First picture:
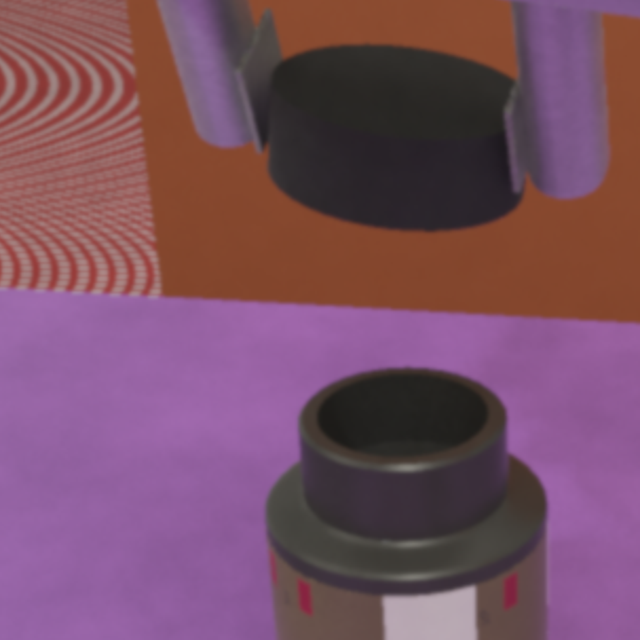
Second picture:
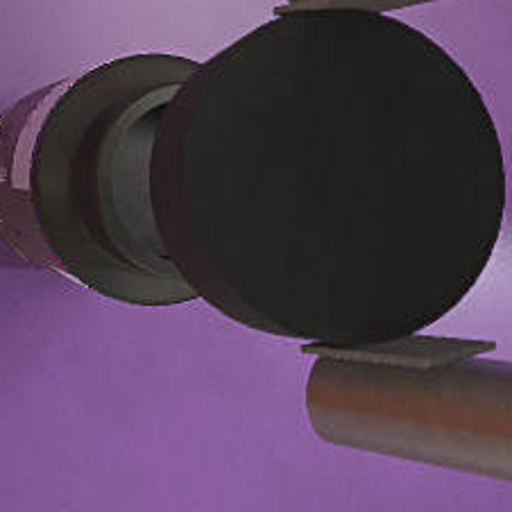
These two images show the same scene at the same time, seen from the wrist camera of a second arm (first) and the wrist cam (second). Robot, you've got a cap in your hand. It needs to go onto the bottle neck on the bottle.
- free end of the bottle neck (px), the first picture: [402, 413]
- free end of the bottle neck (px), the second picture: [190, 180]
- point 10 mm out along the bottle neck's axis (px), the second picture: [213, 181]
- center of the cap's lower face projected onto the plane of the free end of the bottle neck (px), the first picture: [406, 410]
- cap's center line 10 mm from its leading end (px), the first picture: [401, 115]
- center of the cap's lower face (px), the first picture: [396, 179]
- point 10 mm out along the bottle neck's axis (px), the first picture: [400, 358]
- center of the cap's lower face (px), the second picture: [294, 183]
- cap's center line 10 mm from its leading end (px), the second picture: [331, 175]
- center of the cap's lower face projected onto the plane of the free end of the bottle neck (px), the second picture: [182, 179]
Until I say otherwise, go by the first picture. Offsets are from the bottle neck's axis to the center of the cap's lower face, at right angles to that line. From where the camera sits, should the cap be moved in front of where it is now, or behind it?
in front
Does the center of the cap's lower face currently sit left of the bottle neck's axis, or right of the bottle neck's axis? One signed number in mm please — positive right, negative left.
0.7
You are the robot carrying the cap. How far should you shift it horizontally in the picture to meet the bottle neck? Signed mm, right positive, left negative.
-0.7 mm
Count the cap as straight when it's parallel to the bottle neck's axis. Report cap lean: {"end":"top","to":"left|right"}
{"end":"top","to":"right"}
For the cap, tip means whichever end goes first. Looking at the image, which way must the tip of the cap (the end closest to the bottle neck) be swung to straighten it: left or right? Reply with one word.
right
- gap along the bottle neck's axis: 39.7 mm
